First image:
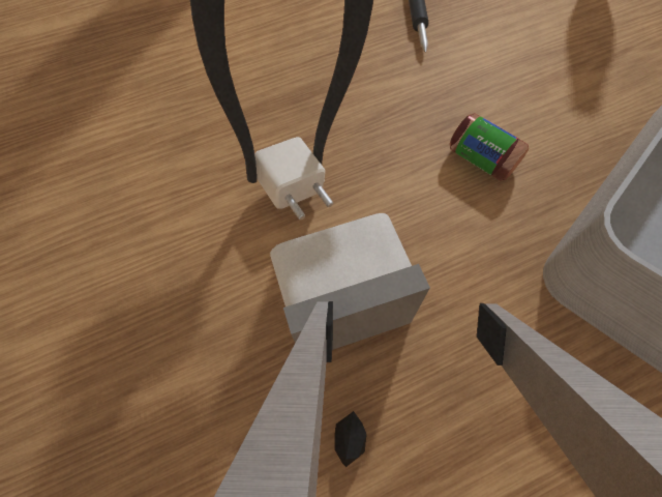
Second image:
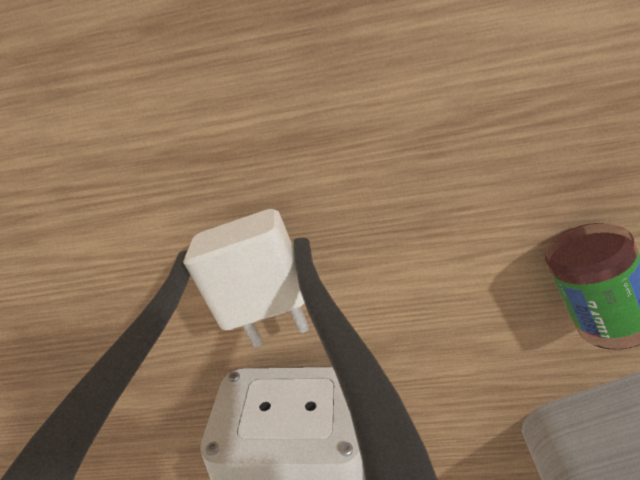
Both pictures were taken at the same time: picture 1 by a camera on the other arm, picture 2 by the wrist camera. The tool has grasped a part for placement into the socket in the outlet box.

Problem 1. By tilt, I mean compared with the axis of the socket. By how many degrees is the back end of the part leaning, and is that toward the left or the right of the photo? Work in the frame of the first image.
13.3°, toward the left.
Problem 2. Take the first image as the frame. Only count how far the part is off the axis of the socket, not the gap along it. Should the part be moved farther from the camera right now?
No
